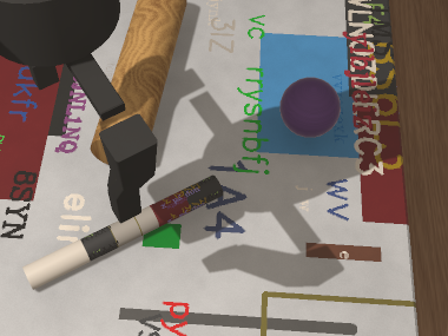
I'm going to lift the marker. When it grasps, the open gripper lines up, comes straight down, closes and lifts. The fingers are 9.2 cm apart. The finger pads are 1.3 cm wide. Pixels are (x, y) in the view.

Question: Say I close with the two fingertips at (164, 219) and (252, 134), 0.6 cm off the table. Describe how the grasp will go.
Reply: A finger hits the marker on the way in.
